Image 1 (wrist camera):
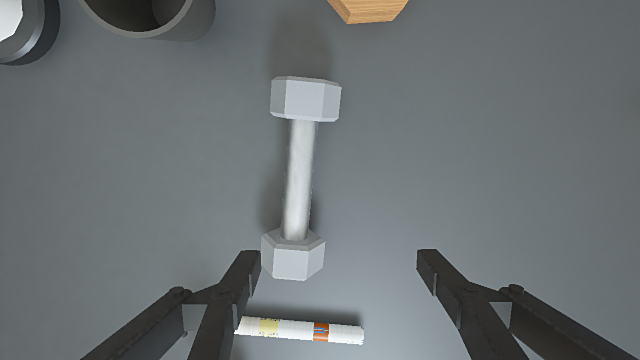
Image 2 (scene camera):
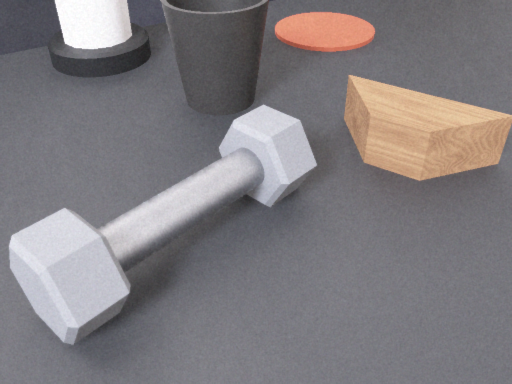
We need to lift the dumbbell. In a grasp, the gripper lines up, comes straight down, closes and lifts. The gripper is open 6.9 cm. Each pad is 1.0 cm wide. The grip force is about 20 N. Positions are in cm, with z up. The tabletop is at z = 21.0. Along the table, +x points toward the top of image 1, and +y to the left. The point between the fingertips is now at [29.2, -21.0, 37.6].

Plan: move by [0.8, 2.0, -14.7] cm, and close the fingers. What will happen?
It's held firmly, and lifts cleanly.

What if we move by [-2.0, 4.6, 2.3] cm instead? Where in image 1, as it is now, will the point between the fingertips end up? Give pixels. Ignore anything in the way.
[224, 335]

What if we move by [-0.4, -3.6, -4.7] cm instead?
[396, 230]

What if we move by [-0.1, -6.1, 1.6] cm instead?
[494, 277]

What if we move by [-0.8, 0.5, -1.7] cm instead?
[326, 259]
